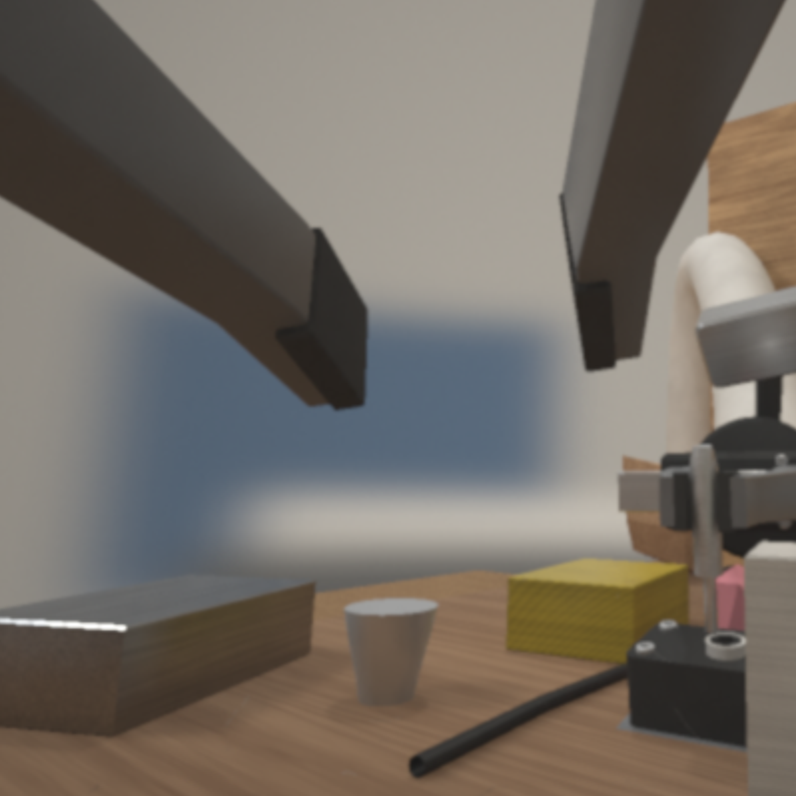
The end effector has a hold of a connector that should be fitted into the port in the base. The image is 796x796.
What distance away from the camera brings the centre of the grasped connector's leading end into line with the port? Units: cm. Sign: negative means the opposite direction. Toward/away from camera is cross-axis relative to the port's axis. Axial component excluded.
-0.19
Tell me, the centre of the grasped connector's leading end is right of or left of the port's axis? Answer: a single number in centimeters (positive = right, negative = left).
-0.39
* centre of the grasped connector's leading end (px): [712, 632]
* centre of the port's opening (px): [725, 640]
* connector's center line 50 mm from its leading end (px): [703, 469]
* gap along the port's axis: 0.15 cm
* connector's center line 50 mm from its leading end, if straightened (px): [703, 469]
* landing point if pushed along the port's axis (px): [712, 637]
